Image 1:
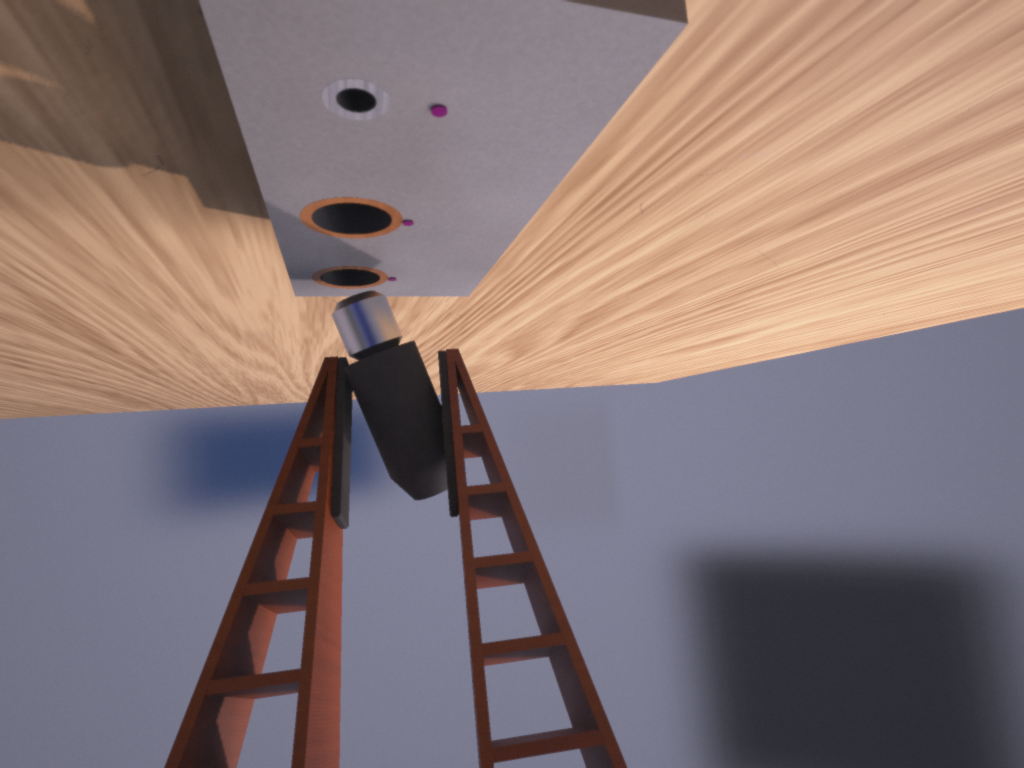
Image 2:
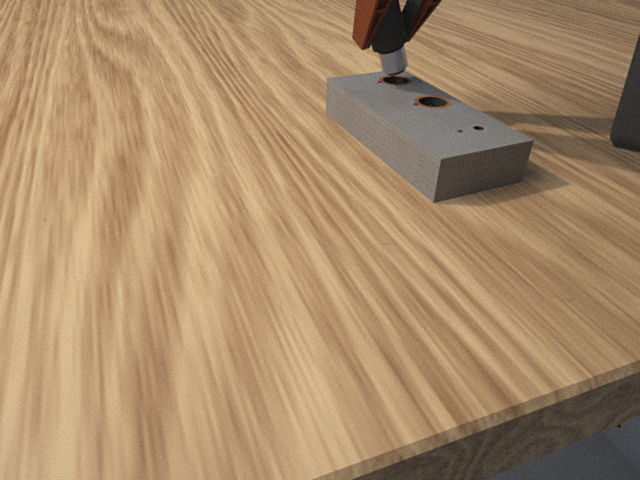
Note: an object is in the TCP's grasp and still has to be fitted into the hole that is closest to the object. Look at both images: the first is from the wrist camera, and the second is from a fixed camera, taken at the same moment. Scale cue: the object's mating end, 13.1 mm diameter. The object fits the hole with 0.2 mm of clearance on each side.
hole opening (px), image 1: (350, 278)
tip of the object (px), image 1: (355, 297)
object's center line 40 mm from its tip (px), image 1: (421, 455)
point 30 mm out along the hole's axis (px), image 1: (358, 406)
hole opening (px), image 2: (395, 80)
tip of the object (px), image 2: (396, 71)
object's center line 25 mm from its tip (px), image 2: (384, 22)
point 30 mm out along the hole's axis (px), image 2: (402, 18)
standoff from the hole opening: 5.0 mm
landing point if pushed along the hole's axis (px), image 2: (395, 81)
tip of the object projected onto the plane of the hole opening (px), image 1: (354, 276)
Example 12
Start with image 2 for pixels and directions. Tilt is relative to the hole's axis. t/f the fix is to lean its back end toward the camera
false
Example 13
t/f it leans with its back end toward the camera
true
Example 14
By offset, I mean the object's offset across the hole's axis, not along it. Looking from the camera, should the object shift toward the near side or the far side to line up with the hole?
Far side
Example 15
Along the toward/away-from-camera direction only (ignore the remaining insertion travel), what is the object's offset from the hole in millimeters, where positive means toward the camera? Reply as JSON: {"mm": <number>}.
{"mm": 1.3}
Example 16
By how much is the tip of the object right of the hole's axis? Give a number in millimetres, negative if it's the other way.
-0.2
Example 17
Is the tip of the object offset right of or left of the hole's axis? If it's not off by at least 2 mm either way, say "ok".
ok
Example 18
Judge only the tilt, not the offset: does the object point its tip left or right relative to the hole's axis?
right
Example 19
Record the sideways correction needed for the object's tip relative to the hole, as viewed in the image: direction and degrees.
Left, 19.0°
